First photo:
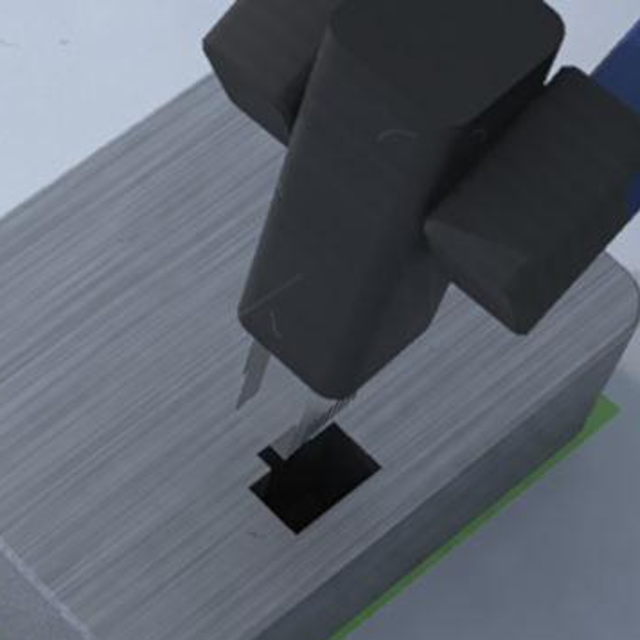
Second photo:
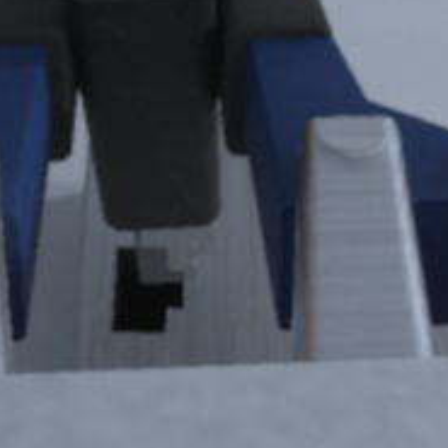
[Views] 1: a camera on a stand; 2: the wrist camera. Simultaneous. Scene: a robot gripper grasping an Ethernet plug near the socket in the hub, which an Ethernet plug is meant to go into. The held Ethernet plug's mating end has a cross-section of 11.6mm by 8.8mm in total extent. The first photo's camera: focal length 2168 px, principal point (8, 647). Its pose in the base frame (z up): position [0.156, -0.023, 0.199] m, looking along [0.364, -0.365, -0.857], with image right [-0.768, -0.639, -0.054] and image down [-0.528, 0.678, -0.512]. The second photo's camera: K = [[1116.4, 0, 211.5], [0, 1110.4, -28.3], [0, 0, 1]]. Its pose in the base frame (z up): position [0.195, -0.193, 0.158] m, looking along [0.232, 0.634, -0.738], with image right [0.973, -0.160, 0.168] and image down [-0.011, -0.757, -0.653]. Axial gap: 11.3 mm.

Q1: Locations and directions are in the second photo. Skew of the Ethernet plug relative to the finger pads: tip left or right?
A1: right

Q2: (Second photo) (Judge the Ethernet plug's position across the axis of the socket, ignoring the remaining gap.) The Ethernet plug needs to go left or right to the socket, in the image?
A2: Left

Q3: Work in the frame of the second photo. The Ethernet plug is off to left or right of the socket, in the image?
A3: Right

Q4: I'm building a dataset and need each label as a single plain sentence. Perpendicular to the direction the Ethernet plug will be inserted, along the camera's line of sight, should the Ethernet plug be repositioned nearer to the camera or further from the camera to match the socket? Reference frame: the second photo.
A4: It should be repositioned nearer to the camera.

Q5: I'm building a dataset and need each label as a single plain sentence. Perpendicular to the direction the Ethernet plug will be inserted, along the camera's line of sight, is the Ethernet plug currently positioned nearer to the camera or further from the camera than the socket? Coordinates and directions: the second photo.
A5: It is positioned further from the camera.

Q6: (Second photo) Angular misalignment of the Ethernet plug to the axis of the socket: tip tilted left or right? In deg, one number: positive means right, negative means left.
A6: 2.9

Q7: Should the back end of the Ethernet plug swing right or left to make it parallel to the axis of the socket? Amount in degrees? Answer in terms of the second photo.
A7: right, 2.9°
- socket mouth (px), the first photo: (315, 477)
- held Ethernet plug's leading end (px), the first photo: (300, 400)
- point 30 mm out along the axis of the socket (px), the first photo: (372, 306)
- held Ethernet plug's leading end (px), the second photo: (167, 239)
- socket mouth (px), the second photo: (140, 288)
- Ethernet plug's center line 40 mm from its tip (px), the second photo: (147, 39)
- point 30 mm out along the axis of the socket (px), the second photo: (136, 166)
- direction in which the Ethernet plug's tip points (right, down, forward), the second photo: [0.02, 0.66, 0.75]
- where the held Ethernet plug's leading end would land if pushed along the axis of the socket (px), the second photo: (167, 280)
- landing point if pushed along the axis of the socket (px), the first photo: (282, 461)
